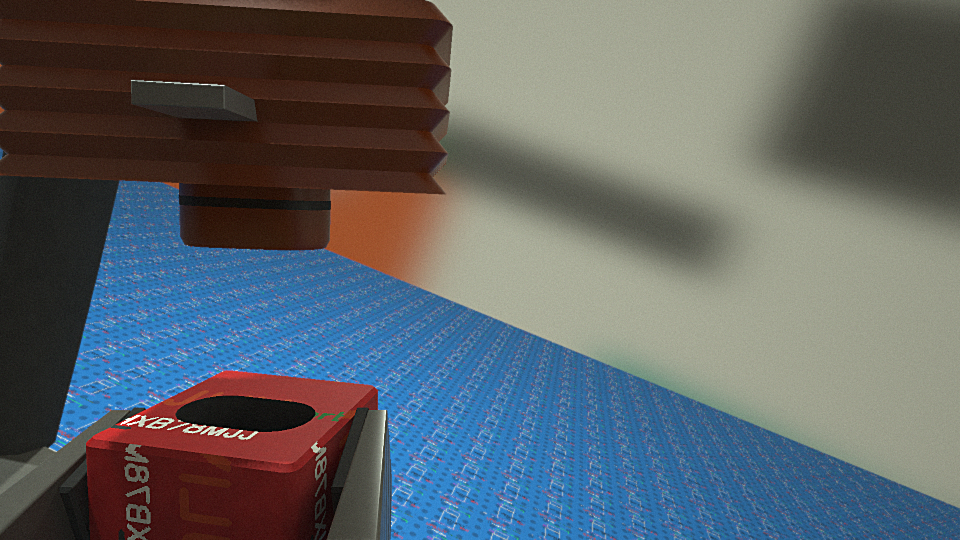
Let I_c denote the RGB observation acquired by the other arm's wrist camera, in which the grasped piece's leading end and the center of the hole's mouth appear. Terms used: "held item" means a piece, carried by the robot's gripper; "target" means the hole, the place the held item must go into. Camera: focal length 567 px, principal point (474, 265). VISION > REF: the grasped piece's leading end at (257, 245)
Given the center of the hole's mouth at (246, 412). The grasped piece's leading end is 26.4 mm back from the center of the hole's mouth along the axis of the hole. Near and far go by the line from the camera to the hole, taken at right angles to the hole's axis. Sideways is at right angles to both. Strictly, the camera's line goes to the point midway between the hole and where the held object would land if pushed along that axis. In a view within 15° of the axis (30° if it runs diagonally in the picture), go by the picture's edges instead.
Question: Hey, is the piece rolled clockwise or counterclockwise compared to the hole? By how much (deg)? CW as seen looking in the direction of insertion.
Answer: counterclockwise, 13 degrees
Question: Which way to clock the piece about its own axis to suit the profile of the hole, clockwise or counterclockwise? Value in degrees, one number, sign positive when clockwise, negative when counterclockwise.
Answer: +13
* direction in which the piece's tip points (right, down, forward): [-0.04, 0.99, 0.13]
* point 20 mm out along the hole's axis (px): (245, 286)
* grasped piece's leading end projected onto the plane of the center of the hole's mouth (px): (258, 413)
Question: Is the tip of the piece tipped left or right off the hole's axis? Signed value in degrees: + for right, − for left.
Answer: 0
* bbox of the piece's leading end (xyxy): [184, 240, 326, 250]
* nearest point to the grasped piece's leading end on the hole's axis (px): (245, 244)
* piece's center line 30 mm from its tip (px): (256, 37)
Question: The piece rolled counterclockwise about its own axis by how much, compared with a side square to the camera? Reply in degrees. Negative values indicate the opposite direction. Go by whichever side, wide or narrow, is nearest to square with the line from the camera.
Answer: -17
